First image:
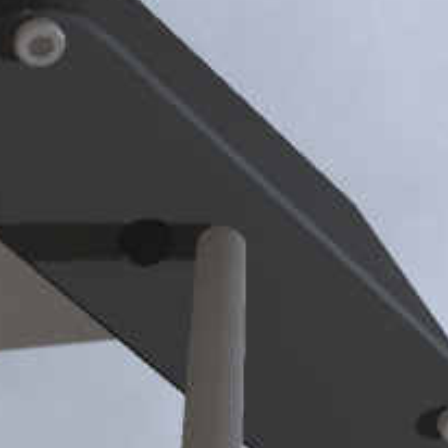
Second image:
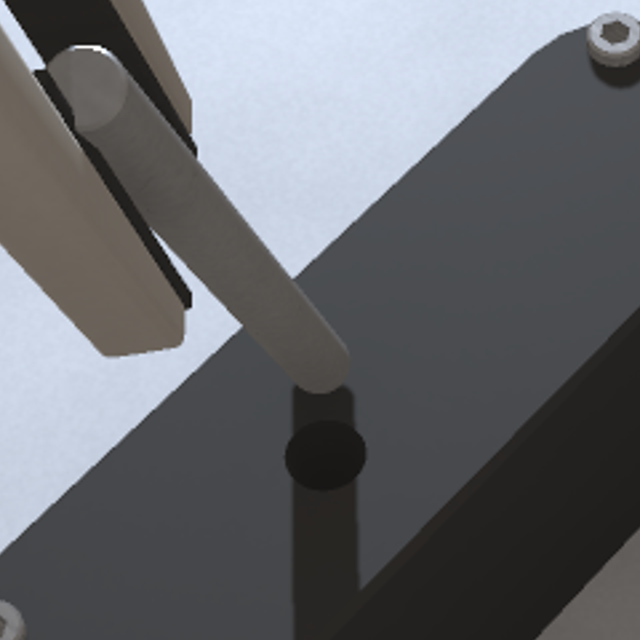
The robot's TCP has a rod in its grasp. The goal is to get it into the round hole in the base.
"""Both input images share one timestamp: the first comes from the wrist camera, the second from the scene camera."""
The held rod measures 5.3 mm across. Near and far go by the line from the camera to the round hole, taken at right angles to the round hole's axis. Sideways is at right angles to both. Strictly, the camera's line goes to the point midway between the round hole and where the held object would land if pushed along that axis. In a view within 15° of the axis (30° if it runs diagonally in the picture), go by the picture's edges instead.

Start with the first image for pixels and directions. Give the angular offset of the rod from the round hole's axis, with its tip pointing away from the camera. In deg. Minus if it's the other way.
+14

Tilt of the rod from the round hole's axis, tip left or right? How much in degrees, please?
14 degrees right

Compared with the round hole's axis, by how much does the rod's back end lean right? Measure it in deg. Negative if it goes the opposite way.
-14
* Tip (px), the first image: [221, 245]
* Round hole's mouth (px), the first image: [145, 242]
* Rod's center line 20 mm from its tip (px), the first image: [217, 336]
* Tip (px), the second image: [320, 364]
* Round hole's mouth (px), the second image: [325, 455]
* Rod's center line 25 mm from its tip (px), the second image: [256, 289]
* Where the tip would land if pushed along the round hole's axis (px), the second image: [321, 370]
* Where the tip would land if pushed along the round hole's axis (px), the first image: [219, 240]

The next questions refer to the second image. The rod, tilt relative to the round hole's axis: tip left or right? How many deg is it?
8 degrees right

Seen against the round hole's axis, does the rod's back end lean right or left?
Left
